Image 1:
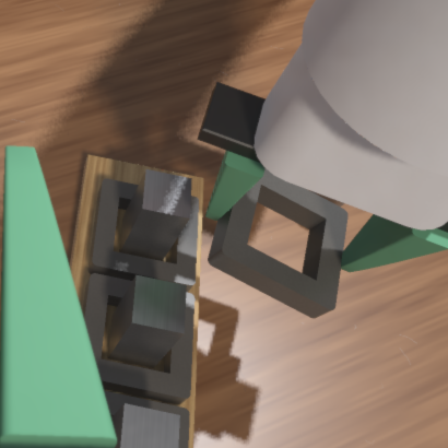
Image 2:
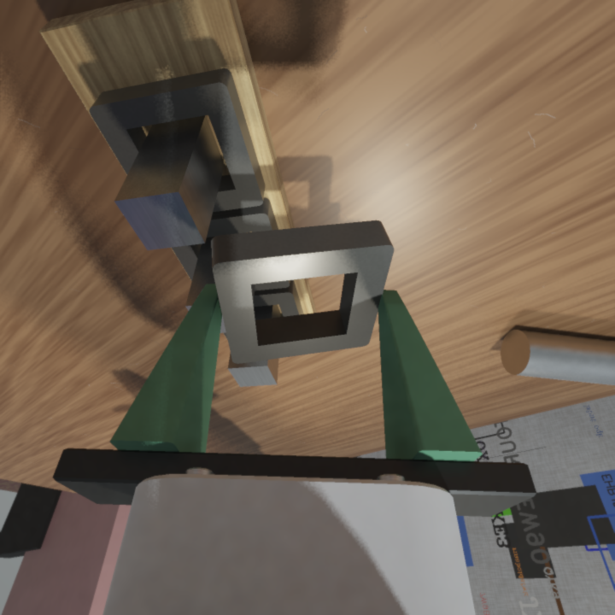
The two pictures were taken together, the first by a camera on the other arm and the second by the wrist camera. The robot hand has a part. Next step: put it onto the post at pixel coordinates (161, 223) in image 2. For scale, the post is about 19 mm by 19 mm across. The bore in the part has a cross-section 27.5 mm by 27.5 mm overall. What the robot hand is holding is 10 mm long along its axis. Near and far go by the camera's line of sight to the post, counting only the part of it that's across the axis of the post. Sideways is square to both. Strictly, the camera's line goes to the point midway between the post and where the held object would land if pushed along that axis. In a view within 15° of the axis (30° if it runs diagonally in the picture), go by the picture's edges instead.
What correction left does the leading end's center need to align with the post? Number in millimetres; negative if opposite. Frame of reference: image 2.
41.8
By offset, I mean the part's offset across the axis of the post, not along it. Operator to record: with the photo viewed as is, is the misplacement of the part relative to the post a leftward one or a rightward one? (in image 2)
Rightward
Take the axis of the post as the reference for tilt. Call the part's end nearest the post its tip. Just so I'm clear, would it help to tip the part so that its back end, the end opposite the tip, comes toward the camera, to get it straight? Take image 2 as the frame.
No
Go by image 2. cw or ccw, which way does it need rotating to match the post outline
ccw
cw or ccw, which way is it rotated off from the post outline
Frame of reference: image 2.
cw
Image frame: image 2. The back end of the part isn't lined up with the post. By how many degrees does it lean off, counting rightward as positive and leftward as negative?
+10°
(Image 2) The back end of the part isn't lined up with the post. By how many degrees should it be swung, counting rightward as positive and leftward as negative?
-10°
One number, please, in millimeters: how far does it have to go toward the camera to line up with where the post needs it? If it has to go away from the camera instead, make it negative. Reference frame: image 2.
+1.8 mm
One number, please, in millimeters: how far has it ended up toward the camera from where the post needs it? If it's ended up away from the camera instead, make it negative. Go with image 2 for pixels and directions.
-1.8 mm
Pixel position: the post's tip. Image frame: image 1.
[167, 193]
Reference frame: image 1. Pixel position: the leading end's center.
[271, 242]
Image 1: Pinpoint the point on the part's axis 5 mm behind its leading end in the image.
[279, 236]
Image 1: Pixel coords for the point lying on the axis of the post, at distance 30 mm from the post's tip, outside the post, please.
[190, 151]
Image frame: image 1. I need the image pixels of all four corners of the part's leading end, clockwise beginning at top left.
[230, 169], [331, 222], [316, 321], [205, 263]
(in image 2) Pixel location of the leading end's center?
[298, 286]
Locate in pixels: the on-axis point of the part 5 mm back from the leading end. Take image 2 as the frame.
[300, 298]
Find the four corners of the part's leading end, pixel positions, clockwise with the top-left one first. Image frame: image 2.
[209, 235], [383, 218], [360, 322], [231, 338]
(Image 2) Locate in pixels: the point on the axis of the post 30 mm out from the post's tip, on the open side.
[132, 305]
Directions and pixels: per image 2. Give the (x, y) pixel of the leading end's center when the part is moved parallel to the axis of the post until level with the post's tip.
[299, 257]
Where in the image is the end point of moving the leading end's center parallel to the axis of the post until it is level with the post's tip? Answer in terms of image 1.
[259, 255]
